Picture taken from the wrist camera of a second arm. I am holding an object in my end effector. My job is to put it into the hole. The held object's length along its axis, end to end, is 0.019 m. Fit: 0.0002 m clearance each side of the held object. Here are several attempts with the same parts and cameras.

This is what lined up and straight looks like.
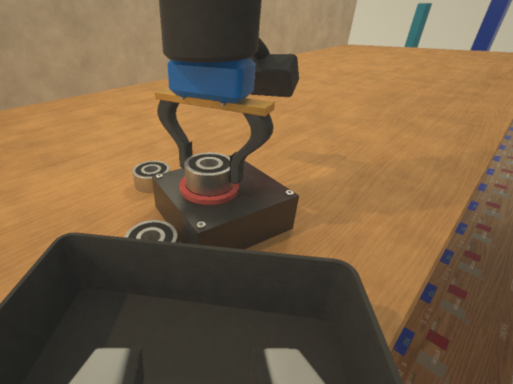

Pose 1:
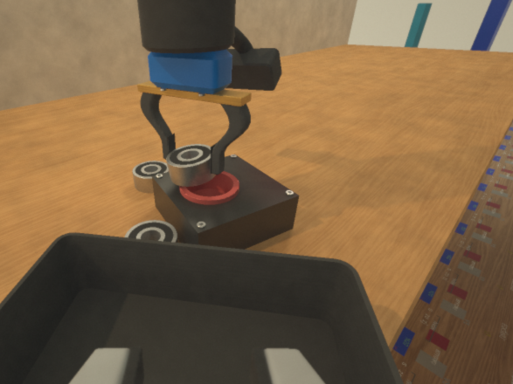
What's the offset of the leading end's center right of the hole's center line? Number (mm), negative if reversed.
-13
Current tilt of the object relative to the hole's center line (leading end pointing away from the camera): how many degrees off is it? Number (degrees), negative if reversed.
1
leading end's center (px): [193, 173]
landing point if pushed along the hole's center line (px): [193, 178]
